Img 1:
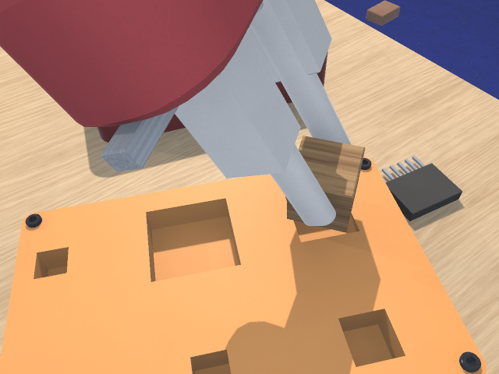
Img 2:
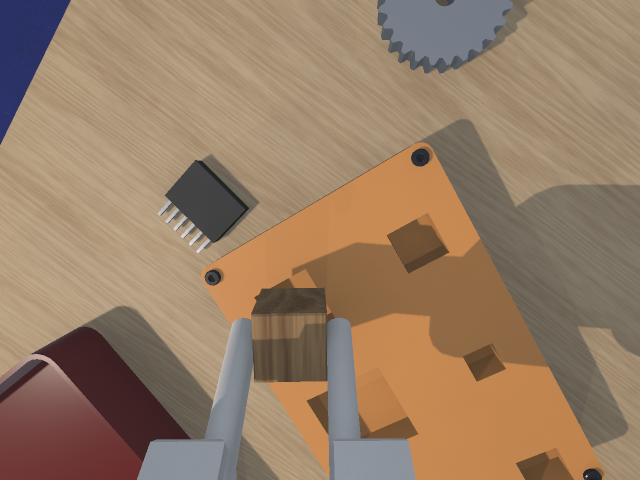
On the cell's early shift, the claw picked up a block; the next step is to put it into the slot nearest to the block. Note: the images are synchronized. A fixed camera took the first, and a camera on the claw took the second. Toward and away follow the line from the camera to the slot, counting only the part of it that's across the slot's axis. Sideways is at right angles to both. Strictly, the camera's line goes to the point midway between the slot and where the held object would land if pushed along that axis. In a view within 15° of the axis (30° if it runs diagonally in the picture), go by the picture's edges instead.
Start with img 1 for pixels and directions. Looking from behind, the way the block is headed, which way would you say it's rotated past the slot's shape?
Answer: Clockwise.

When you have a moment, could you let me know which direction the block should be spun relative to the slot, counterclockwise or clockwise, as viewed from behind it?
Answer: Counterclockwise

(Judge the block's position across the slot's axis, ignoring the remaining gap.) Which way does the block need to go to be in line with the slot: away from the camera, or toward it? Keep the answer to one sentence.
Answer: It needs to go away from the camera.

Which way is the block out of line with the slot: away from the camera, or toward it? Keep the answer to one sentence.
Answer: It is out of line toward the camera.

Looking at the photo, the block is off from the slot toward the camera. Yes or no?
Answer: Yes

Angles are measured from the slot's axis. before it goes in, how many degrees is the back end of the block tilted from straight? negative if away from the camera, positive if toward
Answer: +7°
